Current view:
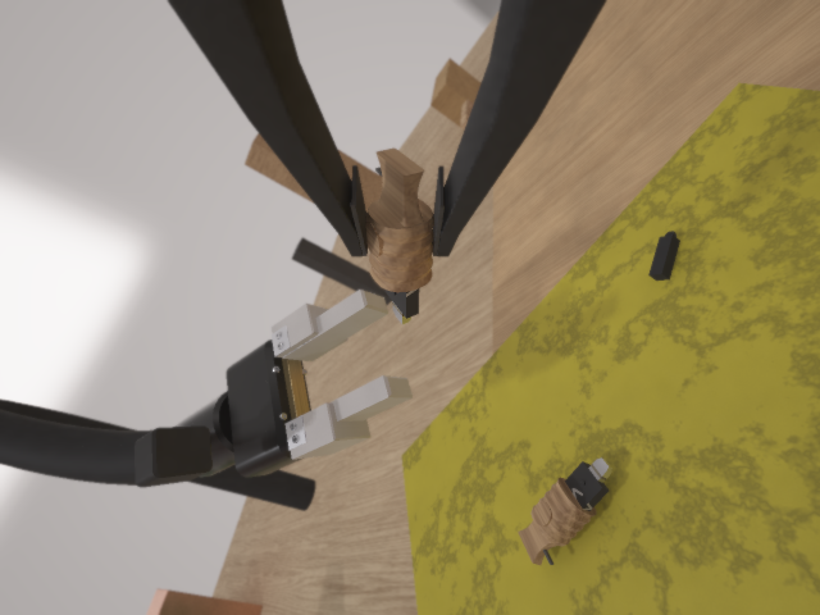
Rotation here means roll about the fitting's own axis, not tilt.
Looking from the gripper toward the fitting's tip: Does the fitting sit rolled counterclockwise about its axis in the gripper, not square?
Yes
